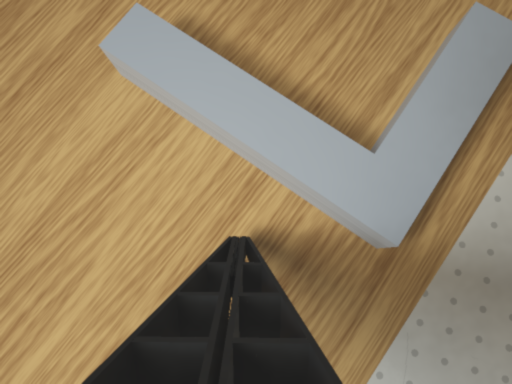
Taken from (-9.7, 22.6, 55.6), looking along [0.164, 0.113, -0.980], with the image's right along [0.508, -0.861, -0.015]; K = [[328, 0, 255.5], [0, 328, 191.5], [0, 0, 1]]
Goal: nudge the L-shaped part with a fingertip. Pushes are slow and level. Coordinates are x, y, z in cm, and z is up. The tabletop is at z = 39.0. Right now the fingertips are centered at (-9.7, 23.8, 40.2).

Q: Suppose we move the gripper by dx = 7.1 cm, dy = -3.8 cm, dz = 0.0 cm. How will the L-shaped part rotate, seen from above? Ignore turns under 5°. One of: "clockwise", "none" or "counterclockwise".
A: counterclockwise

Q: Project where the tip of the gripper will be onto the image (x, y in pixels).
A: (381, 157)

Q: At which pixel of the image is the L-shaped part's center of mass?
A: (323, 117)

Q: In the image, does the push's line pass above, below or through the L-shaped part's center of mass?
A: Below it

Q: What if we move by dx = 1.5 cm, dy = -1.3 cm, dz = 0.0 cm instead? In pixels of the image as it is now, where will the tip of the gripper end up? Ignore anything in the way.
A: (278, 231)
